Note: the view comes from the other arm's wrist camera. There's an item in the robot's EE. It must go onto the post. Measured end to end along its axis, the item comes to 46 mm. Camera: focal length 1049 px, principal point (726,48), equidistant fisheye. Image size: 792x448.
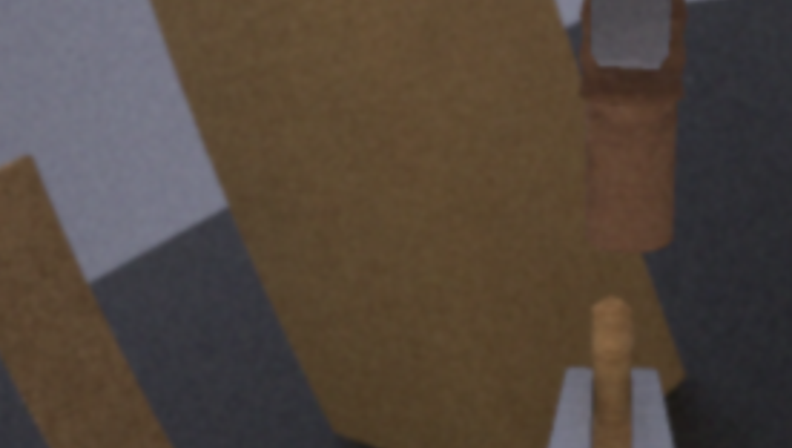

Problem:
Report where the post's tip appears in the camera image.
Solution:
(612,302)

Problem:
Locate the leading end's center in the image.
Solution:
(628,237)

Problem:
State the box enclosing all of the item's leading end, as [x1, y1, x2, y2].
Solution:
[585, 222, 672, 254]

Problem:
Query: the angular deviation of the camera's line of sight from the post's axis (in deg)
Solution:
65°

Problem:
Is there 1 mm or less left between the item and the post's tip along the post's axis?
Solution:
No

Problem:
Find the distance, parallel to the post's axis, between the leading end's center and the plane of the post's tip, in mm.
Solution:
10.5 mm

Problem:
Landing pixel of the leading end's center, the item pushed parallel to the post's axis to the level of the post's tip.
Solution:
(627,304)

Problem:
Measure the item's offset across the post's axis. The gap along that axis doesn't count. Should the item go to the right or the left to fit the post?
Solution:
It should go to the left.

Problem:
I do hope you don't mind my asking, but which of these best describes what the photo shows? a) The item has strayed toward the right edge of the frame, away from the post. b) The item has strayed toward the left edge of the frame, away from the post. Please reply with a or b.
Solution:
a
